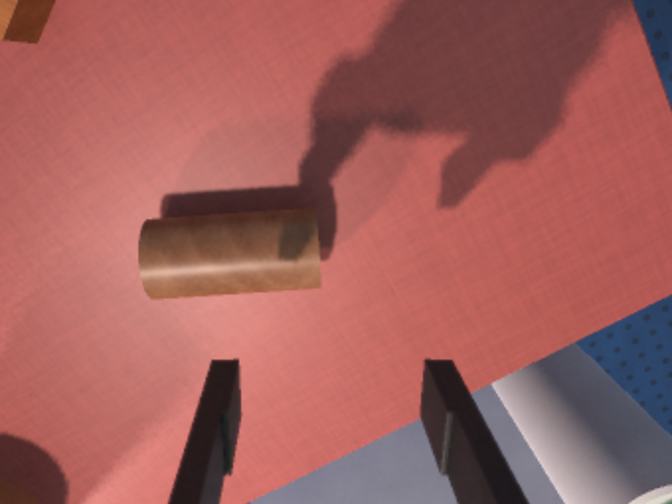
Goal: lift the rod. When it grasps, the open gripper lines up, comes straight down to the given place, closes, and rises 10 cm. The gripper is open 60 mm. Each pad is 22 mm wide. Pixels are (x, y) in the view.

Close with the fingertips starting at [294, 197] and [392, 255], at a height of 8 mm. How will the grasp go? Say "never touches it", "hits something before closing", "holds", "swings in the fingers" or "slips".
hits something before closing
